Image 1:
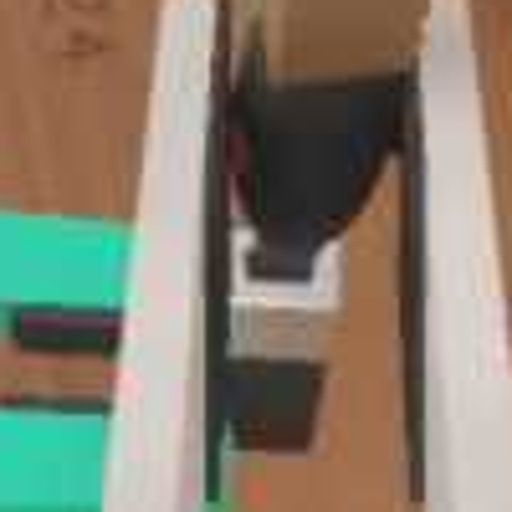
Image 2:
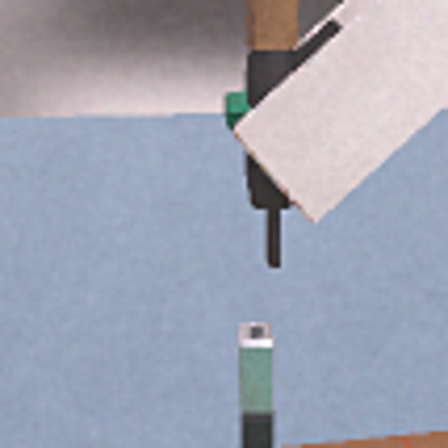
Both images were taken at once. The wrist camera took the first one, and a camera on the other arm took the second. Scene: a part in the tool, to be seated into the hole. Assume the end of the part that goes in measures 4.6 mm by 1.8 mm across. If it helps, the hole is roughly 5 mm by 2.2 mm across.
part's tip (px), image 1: [289, 249]
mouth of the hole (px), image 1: [280, 266]
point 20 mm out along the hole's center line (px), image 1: [297, 147]
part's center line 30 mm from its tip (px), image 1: [326, 50]
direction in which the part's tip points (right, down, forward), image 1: [-0.08, 0.53, 0.85]
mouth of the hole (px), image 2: [256, 331]
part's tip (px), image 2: [273, 264]
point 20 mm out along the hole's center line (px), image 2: [255, 203]
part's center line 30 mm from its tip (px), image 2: [271, 74]
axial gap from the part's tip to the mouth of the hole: 10 mm
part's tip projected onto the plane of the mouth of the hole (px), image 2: [274, 331]
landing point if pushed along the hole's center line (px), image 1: [280, 307]
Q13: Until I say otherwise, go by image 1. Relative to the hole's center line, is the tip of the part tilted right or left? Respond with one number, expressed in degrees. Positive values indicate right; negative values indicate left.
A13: -1
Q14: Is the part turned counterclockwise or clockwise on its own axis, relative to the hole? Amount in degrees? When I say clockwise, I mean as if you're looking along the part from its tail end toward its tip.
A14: counterclockwise, 12°
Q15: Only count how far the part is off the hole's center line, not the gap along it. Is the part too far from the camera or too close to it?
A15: Too close to the camera, by 3 mm.
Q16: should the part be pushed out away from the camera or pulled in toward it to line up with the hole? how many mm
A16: pushed out away from the camera, 3 mm
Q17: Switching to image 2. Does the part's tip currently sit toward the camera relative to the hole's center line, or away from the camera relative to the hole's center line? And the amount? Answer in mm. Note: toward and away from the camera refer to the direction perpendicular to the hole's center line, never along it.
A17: 0 mm
